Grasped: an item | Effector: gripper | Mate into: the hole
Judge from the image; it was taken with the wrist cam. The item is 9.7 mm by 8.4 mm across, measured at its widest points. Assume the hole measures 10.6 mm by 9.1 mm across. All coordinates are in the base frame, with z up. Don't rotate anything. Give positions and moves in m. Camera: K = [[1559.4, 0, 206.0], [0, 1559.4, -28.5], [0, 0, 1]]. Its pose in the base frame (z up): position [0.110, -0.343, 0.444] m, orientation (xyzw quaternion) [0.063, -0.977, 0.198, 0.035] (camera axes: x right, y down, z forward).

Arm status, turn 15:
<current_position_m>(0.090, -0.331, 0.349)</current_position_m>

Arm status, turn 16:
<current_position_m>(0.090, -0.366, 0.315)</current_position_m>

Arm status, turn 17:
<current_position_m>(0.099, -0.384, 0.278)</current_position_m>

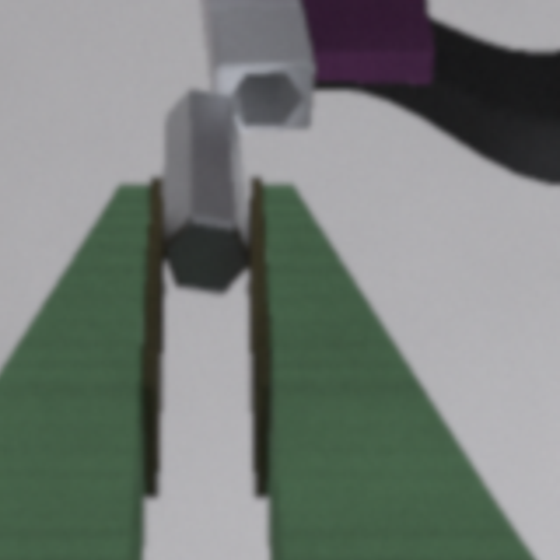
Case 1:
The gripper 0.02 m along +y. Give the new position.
(0.099, -0.364, 0.278)

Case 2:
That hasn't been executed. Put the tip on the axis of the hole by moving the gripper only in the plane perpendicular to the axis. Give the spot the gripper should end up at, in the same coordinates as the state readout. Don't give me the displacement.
(0.091, -0.386, 0.279)
